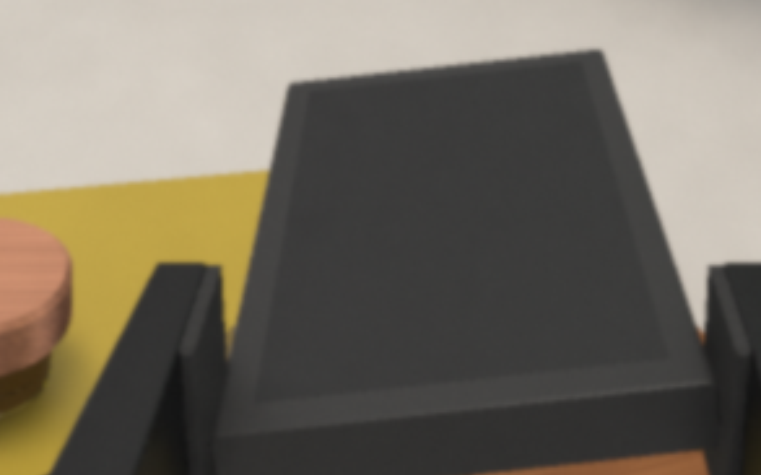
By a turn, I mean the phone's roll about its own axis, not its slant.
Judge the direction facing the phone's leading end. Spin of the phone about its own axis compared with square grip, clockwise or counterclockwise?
Clockwise
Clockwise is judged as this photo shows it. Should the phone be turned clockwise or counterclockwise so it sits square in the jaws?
Clockwise
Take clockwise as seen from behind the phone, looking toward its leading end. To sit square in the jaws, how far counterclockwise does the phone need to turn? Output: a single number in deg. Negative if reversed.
-5.9
